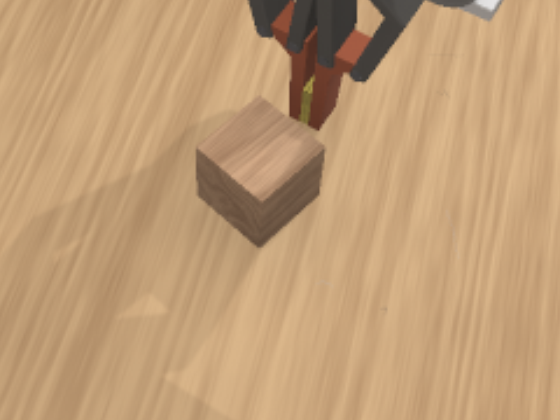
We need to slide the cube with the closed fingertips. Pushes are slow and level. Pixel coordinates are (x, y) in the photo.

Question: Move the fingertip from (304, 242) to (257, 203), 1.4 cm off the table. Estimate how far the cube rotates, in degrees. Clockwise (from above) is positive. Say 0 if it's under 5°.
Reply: 14
